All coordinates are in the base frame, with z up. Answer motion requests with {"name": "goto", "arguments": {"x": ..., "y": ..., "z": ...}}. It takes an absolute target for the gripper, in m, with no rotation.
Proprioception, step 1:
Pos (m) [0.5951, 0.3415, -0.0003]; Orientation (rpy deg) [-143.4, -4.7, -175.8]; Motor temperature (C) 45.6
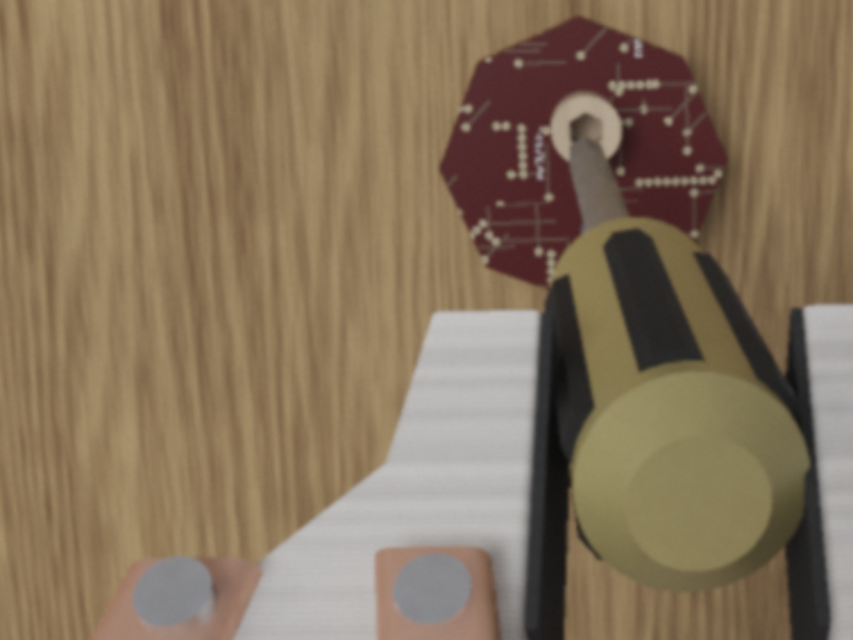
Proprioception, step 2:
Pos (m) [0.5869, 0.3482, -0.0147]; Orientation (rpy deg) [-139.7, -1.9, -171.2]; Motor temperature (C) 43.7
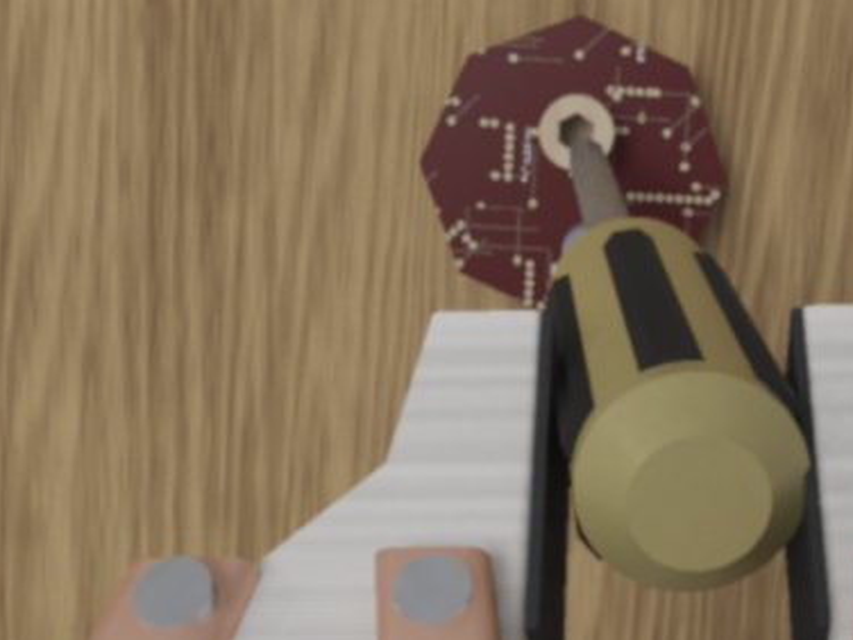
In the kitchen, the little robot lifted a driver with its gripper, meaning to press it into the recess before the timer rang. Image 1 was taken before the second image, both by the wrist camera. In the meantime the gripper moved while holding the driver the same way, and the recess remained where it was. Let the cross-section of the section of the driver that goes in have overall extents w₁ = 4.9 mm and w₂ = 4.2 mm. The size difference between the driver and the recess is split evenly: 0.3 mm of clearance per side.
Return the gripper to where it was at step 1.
{"name": "goto", "arguments": {"x": 0.5951, "y": 0.3415, "z": -0.0003}}
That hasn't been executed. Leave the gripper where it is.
{"name": "goto", "arguments": {"x": 0.5869, "y": 0.3482, "z": -0.0147}}
